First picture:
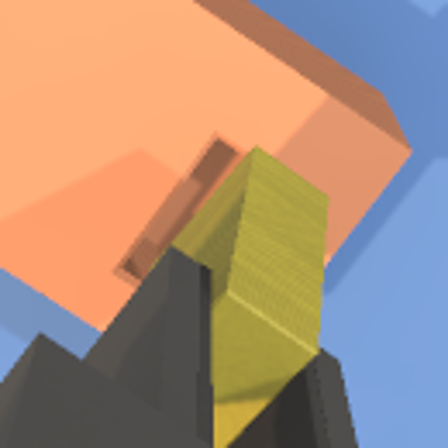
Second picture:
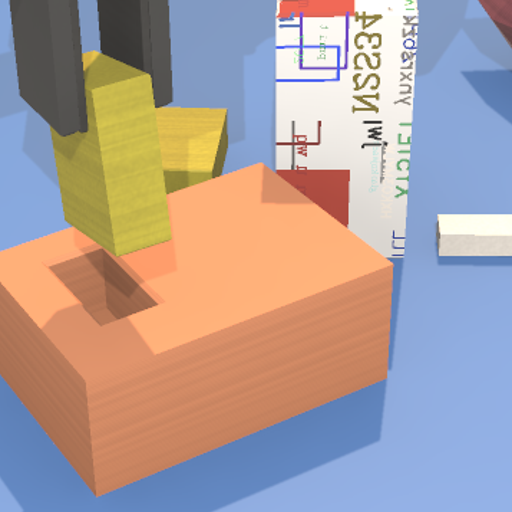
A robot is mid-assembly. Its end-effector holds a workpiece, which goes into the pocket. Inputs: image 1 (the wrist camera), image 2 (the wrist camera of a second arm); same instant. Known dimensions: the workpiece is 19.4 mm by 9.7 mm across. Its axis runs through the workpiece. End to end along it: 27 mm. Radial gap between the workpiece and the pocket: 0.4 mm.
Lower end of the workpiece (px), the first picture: [238, 230]
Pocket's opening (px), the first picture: [204, 230]
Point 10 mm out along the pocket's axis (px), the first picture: [204, 265]
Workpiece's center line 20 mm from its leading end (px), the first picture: [215, 345]
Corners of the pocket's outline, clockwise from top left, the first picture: [217, 139], [289, 188], [192, 317], [120, 271]
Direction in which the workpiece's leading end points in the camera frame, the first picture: [0.13, -0.32, 0.94]
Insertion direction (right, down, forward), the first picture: [0.00, -0.18, 0.98]
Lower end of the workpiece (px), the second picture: [117, 231]
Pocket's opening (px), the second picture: [102, 281]
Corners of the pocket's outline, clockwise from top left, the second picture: [47, 263], [101, 244], [159, 301], [102, 322]
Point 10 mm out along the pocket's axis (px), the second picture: [97, 231]
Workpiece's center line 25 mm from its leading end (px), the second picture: [95, 80]
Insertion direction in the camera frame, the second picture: [0.08, 0.81, 0.58]
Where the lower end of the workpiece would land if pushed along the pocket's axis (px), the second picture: [122, 300]
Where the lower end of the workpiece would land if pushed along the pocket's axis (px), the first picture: [235, 185]

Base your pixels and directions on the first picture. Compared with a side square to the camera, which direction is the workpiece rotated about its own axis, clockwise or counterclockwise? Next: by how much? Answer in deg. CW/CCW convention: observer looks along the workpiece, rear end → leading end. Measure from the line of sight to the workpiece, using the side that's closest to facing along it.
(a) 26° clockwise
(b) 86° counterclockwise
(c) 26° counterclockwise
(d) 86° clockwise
a

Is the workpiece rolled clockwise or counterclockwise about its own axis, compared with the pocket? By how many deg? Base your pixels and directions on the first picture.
Clockwise, 1°

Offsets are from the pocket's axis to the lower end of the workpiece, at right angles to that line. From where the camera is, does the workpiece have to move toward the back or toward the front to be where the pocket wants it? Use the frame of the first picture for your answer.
back

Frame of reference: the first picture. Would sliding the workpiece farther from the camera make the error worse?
No

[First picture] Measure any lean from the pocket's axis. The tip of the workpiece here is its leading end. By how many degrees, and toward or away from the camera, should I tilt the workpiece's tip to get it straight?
8 degrees, away from the camera.

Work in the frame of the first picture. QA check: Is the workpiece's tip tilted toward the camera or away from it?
The tip is tilted 8° toward the camera.

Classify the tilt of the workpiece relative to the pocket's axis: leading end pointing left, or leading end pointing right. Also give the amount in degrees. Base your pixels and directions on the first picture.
Right, 8°

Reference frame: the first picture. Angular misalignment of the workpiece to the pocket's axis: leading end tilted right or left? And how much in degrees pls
Right, 8°

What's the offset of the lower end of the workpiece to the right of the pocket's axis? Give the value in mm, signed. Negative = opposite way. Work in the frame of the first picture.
4

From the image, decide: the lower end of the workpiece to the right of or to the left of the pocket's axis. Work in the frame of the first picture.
Right
